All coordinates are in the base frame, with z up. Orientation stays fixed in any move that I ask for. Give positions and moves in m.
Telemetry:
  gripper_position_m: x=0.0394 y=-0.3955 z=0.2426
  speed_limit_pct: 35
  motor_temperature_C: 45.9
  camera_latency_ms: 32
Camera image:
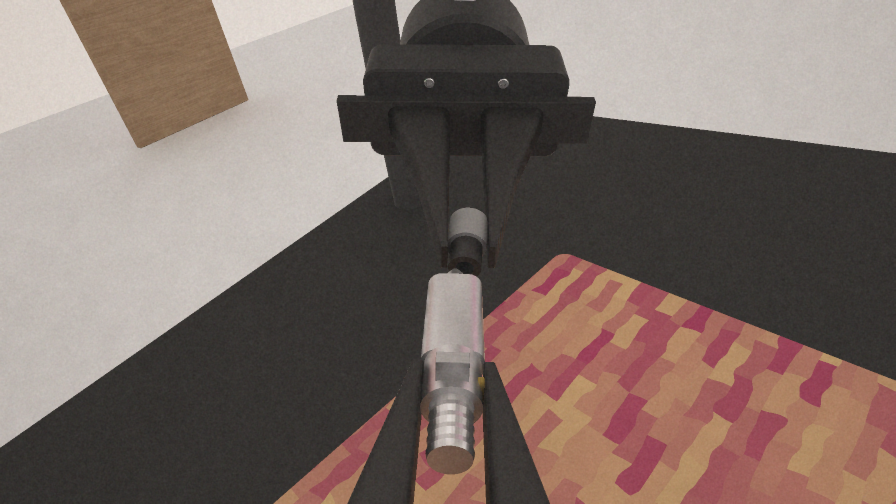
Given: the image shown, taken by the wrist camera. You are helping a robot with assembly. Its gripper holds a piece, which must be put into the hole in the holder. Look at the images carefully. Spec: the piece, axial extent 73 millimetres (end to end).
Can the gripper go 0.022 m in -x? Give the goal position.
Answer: x=0.0174 y=-0.3955 z=0.2426
